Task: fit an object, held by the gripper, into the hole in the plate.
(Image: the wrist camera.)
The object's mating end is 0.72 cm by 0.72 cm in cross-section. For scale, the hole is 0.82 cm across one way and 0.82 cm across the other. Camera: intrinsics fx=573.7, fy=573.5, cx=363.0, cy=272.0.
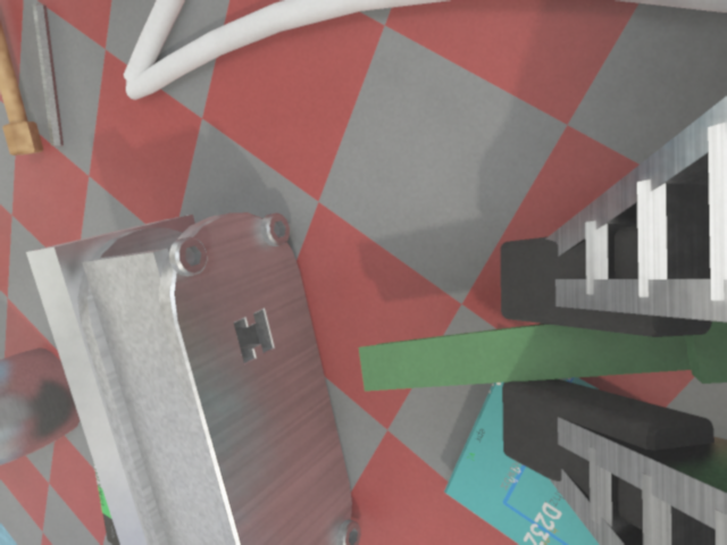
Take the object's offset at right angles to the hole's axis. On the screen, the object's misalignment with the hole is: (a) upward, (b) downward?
(b) downward
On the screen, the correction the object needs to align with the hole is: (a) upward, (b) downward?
(a) upward
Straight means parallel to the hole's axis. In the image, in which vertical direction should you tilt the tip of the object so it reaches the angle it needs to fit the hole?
Up
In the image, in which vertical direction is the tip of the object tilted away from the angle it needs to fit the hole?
Down
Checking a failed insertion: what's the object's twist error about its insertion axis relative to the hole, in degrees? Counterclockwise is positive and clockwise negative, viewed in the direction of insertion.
-15°
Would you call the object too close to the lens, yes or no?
No
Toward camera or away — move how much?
2.1 mm toward the camera.
